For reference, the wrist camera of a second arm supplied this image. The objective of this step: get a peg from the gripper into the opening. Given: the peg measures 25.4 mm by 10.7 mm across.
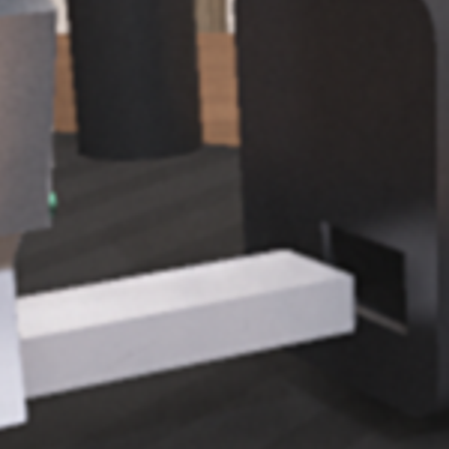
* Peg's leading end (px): (323, 288)
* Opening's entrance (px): (363, 276)
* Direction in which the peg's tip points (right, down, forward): [0.88, -0.21, 0.42]
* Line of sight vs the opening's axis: 60°
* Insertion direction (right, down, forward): [0.88, -0.21, 0.42]
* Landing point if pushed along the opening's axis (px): (351, 283)
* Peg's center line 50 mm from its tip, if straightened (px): (89, 333)

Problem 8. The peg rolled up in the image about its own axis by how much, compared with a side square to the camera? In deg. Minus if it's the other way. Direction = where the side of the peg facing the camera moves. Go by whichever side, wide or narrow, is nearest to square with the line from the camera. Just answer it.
-17

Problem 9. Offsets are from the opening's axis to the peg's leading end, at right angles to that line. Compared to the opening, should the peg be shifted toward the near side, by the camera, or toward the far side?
Toward the near side, 5.1 mm.

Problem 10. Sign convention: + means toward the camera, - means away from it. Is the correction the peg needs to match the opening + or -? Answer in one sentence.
The correction is +.

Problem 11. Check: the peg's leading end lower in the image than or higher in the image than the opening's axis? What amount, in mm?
Lower, 0.9 mm
